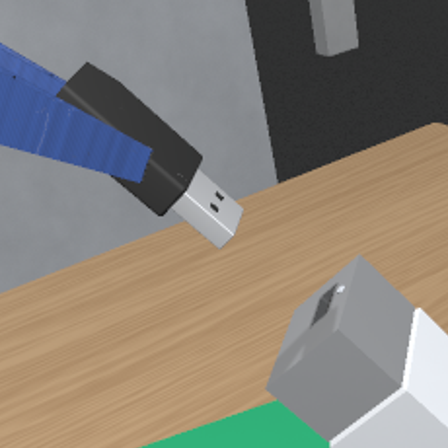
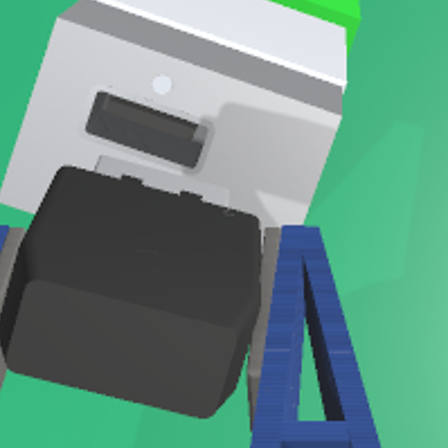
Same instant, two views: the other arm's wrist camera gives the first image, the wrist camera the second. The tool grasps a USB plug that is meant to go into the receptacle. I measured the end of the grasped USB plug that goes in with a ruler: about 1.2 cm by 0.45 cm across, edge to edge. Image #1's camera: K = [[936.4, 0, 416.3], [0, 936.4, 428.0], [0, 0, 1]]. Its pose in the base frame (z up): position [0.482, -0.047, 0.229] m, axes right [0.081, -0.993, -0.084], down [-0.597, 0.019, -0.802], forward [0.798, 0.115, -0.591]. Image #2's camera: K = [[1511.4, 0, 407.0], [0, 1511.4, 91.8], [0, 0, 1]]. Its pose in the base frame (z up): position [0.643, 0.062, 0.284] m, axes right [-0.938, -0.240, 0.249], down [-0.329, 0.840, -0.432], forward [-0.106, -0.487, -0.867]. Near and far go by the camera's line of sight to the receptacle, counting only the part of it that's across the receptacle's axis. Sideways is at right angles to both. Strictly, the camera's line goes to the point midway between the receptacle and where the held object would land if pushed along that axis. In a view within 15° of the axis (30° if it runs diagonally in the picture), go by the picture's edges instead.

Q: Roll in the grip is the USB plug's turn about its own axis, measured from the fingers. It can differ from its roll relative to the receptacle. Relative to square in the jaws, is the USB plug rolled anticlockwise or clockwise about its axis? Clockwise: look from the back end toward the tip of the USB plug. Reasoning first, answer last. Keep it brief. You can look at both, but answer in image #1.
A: Across its tip, its midline runs from (225, 236) to (240, 222)
Square in the fingers, that would run from (224, 238) to (240, 220)
So it's rolled about 17° clockwise
So: clockwise

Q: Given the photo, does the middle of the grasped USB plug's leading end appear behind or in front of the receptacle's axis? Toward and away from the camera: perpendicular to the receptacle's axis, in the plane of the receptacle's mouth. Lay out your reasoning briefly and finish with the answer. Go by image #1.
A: Image #1: tip at (232, 229), receptacle at (324, 304)
Image #2: tip at (158, 193), receptacle at (146, 129)
Let g be the gap along the axis, d the offset away from image #1's camera, and s the offset downward in image #1
s ≈ 1.3 mm
In image #1 it looks 22.7 mm out along the axis: 0.97 g + 0.24 d = 22.7
In image #2 it looks 3.9 mm across the axis (right is positive): -0.77 d + 0.63 s = 3.9
Solving: g = 24.4 mm, d = -4.0 mm
So: in front

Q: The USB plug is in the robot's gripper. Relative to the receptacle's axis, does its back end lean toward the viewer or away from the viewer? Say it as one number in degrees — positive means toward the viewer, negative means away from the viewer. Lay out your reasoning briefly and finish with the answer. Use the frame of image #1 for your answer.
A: If it were straight, the USB plug would be seen about 83° from end-on
It's seen about 80° from end-on
Its back end leans 83 - 80 = 3° toward the viewer, so its tip points away from the viewer
So: +3

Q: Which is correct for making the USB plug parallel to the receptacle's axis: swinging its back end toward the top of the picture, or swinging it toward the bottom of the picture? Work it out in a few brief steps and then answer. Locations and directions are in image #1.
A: Tip at (232, 229)
30 mm back along its center line: (103, 117)
If it were straight, that would be at (106, 114)
The difference has a component of 4.8 px toward the bottom of the picture
At about 5.53 px/mm, that's 4.8 / 5.53 = 0.9 mm
Its back end leans asin(0.9 / 30) = 2° that way, so its tip points toward the top of the picture
So: up

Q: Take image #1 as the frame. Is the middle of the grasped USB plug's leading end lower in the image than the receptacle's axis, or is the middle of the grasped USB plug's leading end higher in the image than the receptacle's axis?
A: lower

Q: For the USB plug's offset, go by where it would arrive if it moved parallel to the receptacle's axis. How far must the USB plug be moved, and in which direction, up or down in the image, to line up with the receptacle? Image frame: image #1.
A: 1.3 mm up

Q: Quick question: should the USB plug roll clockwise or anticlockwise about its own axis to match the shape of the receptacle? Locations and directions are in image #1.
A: clockwise

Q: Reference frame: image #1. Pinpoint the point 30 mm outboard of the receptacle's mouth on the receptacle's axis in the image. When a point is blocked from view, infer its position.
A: (212, 202)

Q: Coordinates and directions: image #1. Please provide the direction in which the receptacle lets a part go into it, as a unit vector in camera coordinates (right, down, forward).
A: [0.69, 0.61, 0.39]

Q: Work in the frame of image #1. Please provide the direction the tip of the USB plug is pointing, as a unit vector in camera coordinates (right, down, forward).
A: [0.69, 0.58, 0.43]

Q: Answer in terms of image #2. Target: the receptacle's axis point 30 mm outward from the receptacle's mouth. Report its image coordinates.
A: (103, 203)

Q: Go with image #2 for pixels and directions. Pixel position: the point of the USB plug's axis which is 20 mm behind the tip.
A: (142, 264)

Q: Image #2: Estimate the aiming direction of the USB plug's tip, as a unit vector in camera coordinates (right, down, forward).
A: [-0.10, -0.21, 0.97]

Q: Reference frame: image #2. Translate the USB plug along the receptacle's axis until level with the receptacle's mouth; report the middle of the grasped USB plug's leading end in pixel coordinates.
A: (185, 135)

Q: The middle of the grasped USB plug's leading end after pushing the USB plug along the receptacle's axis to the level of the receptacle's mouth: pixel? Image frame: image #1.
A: (323, 312)
